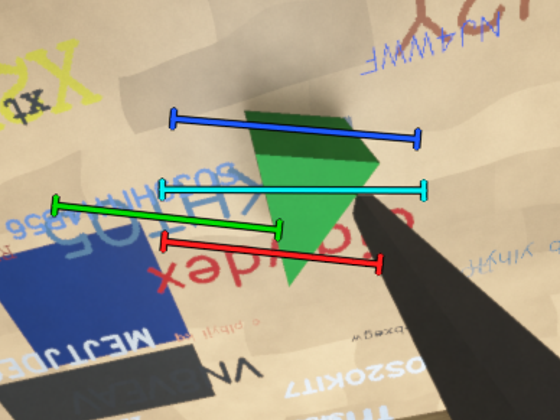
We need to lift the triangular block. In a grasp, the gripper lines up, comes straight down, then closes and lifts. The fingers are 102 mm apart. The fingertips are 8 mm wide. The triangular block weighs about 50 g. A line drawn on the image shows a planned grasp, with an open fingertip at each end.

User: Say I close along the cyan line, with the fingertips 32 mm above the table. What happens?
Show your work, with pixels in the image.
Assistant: Open fingertips: (162, 189) and (423, 190)
Way in: clear.
The fingers overlap it by 9 mm from their tips.
Width at the pads: 33 mm
Once gripped, the pads press on it about 20° from head-on.
Weight: about 50 g
Center of mass: (295, 177), 2 mm horizontally from the middle of where it's gripped
The pads can hold that.
Answer: It's held firmly, and lifts cleanly.
